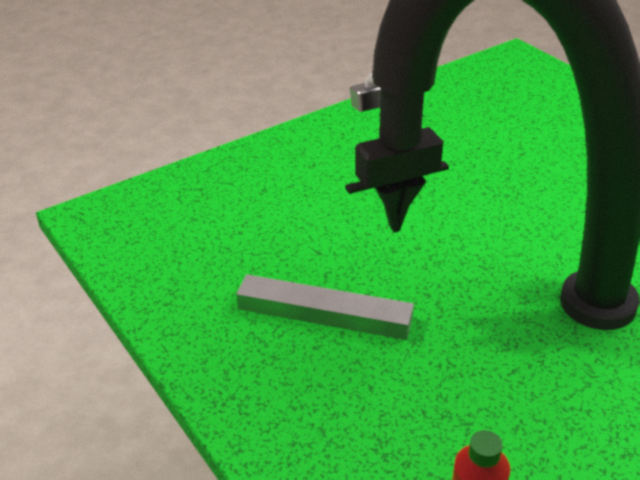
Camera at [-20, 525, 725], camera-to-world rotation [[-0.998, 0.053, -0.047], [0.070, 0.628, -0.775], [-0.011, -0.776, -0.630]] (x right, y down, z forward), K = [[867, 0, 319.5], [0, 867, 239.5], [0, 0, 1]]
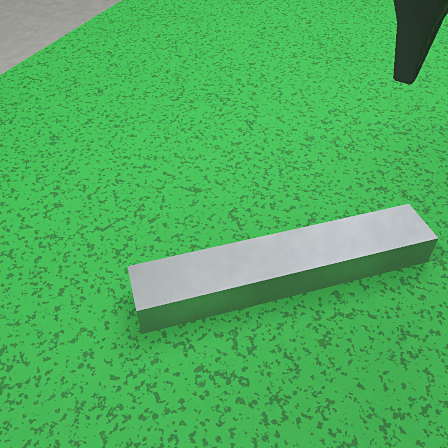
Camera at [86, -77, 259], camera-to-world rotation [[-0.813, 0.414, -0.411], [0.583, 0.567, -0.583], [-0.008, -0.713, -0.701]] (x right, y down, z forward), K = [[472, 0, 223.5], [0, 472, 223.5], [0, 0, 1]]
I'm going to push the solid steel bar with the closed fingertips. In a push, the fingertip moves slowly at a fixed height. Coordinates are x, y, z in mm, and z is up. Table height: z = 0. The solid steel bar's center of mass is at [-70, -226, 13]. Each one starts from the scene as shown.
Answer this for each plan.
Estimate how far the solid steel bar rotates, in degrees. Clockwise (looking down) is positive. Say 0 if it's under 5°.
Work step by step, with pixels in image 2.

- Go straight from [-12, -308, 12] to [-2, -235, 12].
Center of mass: [285, 264]
Path: [152, 230] to [194, 303]
Looking along the push, its line passes 69 mm right of the center of mass.
Pushing on the right turns it counterclockwise.
Answer: -18

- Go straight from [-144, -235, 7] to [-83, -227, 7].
Center of mass: [285, 264]
Path: [349, 218] to [297, 259]
The line of the push goes through the center of mass.
The fingertip meets that side 63° from head-on, so it slides along it, and the force ends up left of the center of mass.
That turns it clockwise.
Answer: 12

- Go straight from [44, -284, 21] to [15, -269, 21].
Center of mass: [285, 264]
Path: [93, 279] to [143, 273]
The line of the push goes through the center of mass.
That leaves almost no lever to turn it.
Answer: 0
